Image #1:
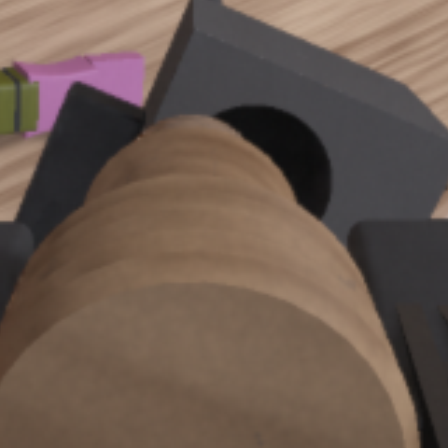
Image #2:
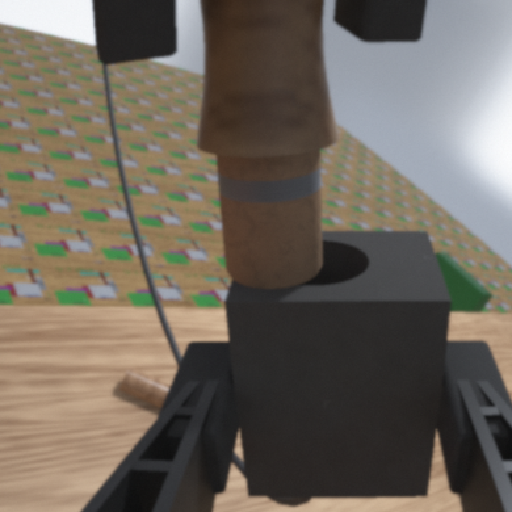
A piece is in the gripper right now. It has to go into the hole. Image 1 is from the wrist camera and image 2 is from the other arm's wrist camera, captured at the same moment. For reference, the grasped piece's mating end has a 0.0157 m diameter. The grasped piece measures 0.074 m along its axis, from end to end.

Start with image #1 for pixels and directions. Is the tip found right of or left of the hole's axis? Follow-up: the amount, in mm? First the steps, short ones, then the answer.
Tip at [189, 181], hole at [253, 182]
Gap along the axis ≈ 0.2 mm
Pushed straight in, it lands at [189, 181]
Its miss has a component of 63.6 px left
Scale that way ≈ 8.87 px/mm
Offset = 63.6 / 8.87 = 7.2 mm
Final answer: Left, 7.2 mm
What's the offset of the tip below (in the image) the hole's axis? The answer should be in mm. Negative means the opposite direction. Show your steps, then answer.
Tip at [189, 181], hole at [253, 182]
Gap along the axis ≈ 0.2 mm
Pushed straight in, it lands at [189, 181]
Its miss has a component of 0.5 px up in the image
Scale that way ≈ 8.62 px/mm
Offset = 0.5 / 8.62 = 0.1 mm
Final answer: -0.1
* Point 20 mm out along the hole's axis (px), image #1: [263, 232]
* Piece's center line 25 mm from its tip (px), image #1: [190, 246]
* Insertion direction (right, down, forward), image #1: [0.05, -0.22, 0.97]
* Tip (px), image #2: [274, 267]
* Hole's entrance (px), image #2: [315, 261]
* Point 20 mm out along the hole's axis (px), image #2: [312, 144]
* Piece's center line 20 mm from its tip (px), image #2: [268, 148]
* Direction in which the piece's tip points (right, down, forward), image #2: [0.02, 0.86, 0.51]
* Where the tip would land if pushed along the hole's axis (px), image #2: [274, 268]
